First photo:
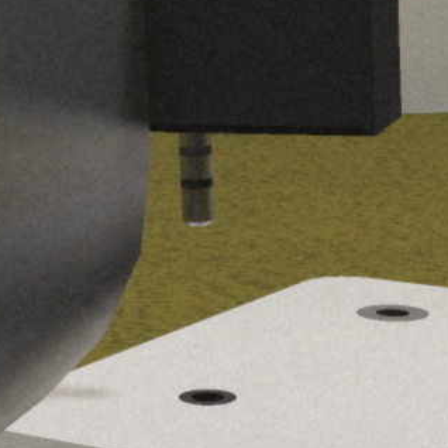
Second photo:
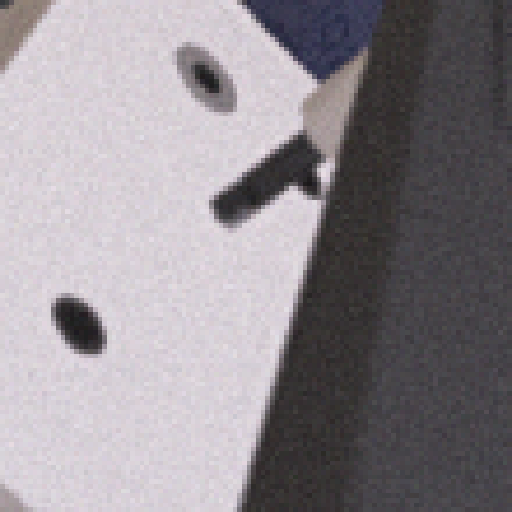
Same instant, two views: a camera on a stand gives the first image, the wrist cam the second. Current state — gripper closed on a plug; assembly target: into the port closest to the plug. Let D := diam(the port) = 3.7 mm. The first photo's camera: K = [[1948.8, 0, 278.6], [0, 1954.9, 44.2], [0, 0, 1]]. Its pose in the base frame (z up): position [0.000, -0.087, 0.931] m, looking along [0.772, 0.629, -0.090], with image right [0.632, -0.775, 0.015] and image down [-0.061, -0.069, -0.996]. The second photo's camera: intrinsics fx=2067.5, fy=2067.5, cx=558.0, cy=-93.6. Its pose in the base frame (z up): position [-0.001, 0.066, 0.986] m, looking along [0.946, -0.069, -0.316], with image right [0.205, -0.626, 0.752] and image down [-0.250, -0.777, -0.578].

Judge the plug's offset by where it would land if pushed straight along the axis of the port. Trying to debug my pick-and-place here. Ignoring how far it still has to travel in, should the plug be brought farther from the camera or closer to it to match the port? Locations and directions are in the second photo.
Farther
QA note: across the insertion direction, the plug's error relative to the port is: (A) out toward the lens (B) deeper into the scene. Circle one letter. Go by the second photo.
A
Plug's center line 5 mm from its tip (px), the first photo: (196, 178)
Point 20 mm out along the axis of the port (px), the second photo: (234, 207)
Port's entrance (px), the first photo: (207, 397)
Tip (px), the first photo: (198, 223)
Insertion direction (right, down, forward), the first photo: [-0.01, 1.00, 0.09]
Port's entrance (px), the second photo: (79, 325)
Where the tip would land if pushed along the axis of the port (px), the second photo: (70, 330)
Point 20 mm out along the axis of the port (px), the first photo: (209, 216)
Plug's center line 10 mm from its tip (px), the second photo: (300, 155)
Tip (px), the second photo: (221, 215)
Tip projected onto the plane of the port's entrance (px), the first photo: (196, 399)
